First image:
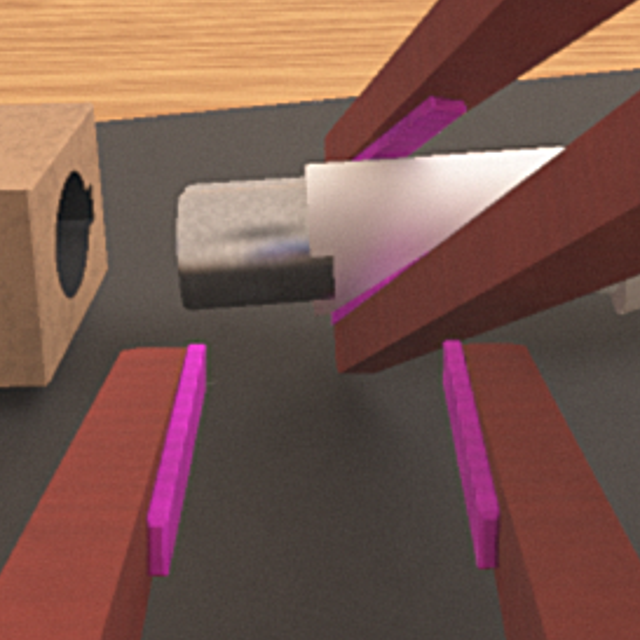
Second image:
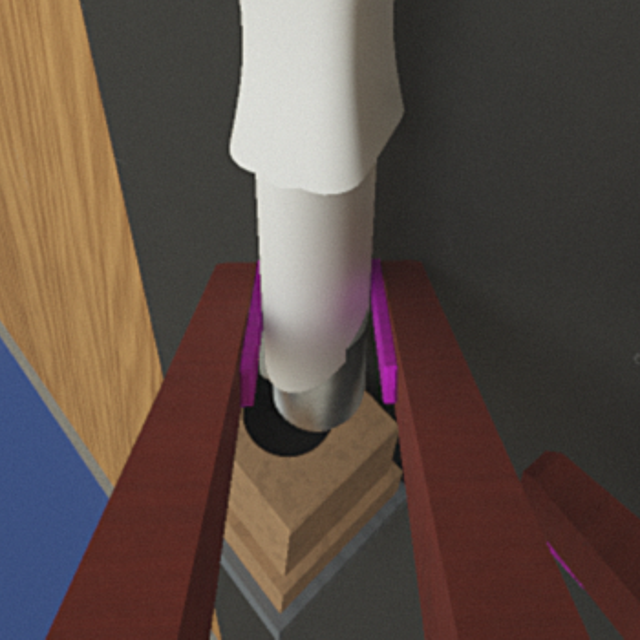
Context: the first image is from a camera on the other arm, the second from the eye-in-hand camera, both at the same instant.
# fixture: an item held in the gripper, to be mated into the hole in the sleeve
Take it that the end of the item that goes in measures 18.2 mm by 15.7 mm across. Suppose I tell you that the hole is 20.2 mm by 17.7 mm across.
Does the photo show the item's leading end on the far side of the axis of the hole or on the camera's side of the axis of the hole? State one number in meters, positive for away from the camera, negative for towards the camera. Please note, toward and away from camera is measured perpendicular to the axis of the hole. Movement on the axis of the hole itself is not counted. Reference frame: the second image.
-0.0049

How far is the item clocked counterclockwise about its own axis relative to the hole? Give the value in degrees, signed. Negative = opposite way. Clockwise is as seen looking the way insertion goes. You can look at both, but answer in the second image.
21

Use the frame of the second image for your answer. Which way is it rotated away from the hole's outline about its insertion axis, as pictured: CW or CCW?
CCW

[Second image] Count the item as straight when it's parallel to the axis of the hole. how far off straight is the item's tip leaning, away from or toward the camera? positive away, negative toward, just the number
-4°

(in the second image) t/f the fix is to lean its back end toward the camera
true

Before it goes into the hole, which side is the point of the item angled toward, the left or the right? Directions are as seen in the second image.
It's angled toward the right.

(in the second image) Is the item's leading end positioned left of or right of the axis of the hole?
right

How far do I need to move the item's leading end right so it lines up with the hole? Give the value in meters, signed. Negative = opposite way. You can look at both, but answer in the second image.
-0.0049

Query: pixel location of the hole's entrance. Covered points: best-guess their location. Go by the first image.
[73, 233]

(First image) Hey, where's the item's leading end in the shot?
[183, 250]

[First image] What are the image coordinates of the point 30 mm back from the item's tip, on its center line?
[403, 235]

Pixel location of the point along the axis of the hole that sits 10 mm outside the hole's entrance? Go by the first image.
[143, 232]

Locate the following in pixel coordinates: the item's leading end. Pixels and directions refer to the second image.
[318, 389]

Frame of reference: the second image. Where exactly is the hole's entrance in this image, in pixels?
[289, 408]

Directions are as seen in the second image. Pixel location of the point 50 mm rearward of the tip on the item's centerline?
[319, 175]

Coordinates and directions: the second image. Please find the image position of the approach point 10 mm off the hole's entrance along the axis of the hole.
[292, 380]

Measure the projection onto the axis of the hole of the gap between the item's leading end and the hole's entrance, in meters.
0.0170 m

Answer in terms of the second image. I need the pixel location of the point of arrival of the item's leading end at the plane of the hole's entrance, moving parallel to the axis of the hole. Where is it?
[312, 438]

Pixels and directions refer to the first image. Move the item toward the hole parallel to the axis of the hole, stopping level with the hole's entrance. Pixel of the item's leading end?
[59, 253]
